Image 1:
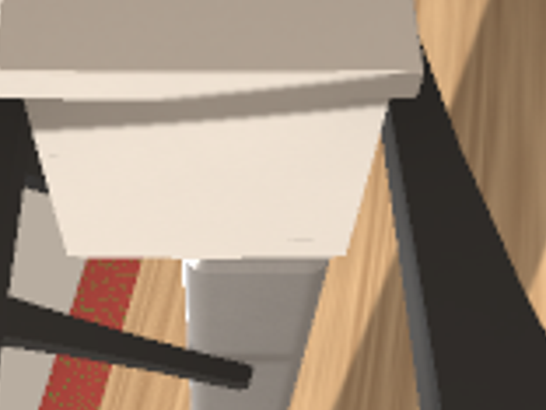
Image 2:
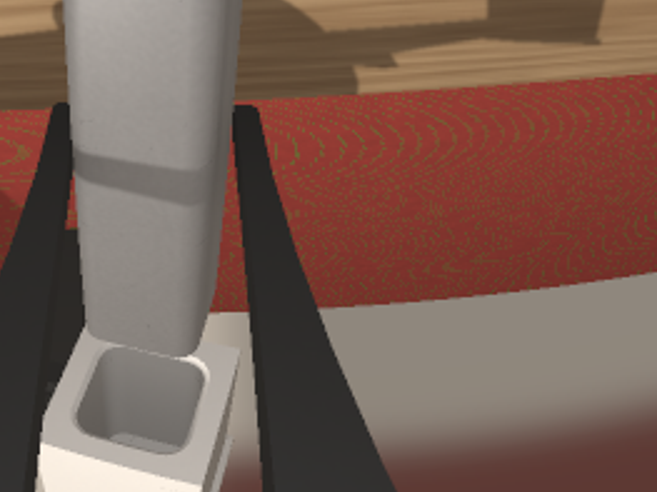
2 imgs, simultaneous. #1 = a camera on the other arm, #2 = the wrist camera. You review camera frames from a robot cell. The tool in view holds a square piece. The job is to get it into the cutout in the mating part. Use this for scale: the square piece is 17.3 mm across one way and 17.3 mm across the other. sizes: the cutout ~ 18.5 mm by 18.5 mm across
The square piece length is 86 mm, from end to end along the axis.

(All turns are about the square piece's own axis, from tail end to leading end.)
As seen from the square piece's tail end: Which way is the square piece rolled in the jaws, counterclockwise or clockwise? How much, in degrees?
14.8 deg clockwise
